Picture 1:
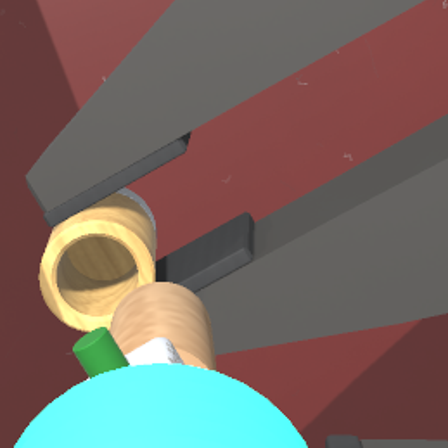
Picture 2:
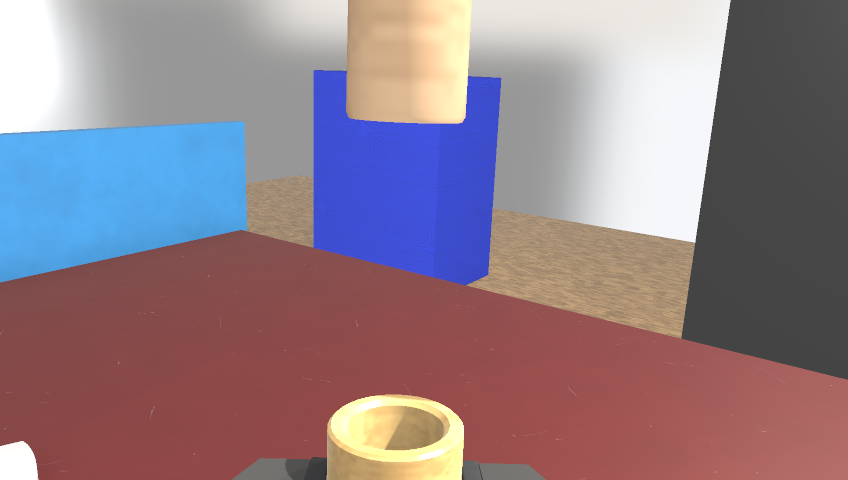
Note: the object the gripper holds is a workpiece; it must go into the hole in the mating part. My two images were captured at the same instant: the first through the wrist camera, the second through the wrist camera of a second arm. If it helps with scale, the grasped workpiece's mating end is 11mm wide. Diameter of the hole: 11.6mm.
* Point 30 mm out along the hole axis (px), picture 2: (404, 171)
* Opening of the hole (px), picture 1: (96, 277)
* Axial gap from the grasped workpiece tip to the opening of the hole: 35.9 mm
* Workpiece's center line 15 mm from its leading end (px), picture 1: (160, 382)
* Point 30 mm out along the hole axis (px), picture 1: (81, 357)
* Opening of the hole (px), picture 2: (396, 422)
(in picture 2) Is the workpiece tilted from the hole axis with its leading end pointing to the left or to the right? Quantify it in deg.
0°
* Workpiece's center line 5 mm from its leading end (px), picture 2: (407, 64)
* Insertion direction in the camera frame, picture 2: [-0.04, 0.98, 0.21]
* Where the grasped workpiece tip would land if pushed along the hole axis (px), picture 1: (162, 239)
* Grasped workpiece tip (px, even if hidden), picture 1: (160, 329)
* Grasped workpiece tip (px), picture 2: (405, 119)
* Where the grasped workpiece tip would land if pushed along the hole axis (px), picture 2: (393, 471)
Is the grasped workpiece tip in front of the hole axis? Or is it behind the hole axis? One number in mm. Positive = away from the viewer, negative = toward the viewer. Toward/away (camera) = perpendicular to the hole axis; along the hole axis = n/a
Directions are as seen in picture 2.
-10.7
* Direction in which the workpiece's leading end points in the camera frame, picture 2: [-0.04, 0.97, 0.22]
